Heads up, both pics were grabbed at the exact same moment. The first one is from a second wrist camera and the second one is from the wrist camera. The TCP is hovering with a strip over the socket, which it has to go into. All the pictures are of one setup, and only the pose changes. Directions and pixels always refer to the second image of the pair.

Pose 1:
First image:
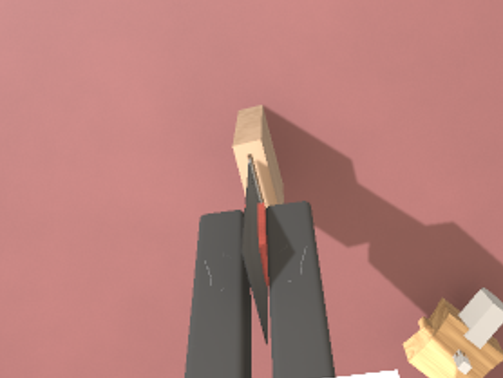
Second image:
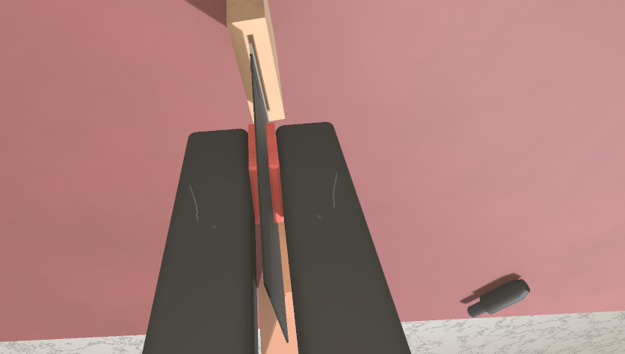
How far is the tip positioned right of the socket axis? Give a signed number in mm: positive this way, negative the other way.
0
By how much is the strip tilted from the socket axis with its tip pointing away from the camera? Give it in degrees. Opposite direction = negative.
0.0
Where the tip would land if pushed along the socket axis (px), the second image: (259, 76)
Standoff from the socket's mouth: 3 mm

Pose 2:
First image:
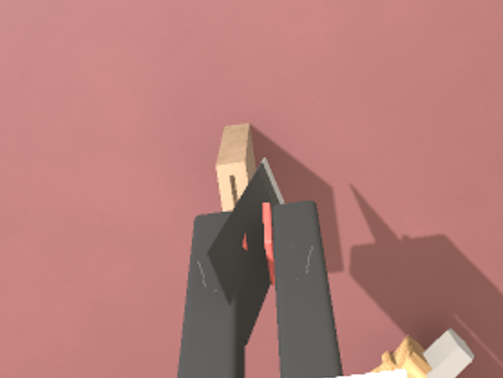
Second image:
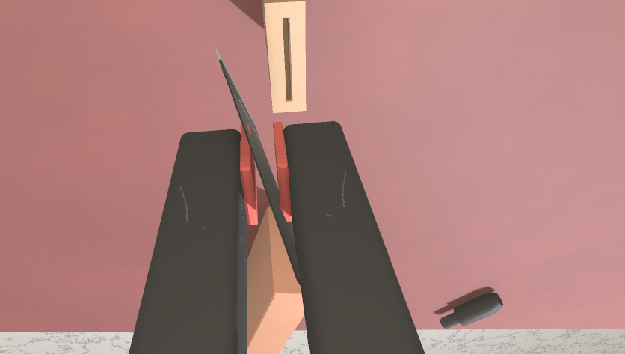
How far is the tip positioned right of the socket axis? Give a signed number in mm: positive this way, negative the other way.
-13
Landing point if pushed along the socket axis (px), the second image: (234, 84)
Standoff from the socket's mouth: 1 mm

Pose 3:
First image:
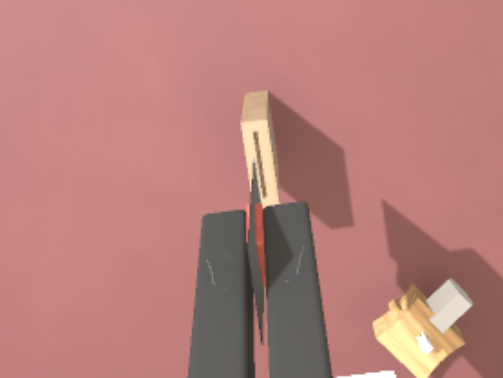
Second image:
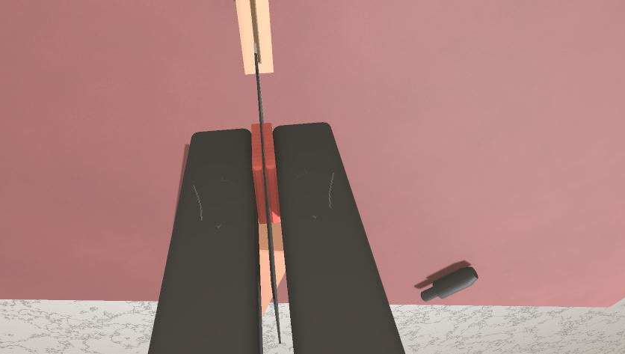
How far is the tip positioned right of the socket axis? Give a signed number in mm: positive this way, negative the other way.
0
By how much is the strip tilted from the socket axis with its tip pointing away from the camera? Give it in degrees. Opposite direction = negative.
0.0
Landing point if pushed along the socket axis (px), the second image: (254, 28)
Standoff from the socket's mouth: 25 mm

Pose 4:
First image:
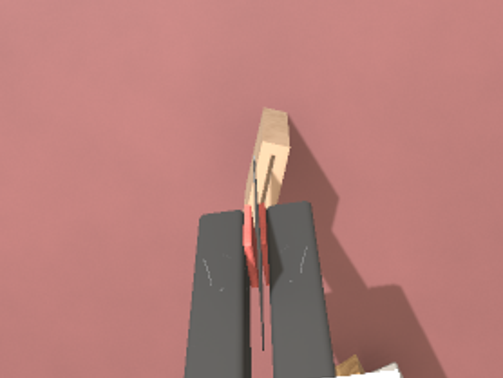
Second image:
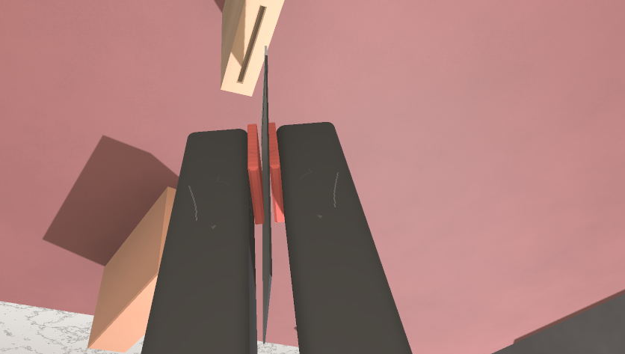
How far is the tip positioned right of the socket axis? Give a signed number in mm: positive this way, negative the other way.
3
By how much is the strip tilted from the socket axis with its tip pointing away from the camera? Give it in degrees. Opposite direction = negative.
2.5
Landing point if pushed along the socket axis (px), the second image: (261, 61)
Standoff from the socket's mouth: 11 mm

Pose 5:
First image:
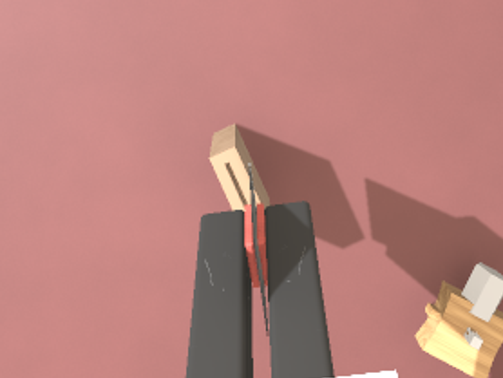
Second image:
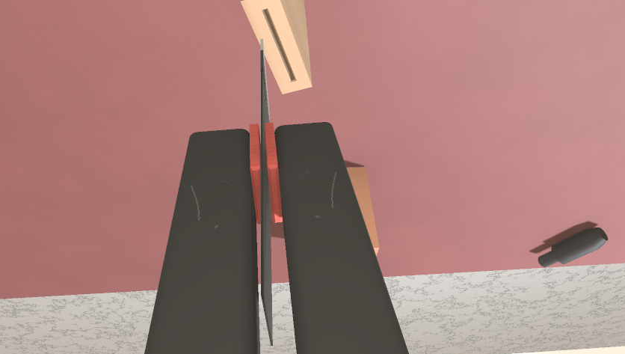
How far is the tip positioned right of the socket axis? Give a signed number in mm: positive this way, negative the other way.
-4
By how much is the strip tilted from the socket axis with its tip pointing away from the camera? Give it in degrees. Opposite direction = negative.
2.1
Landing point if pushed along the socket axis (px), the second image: (265, 53)
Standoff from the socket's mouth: 9 mm
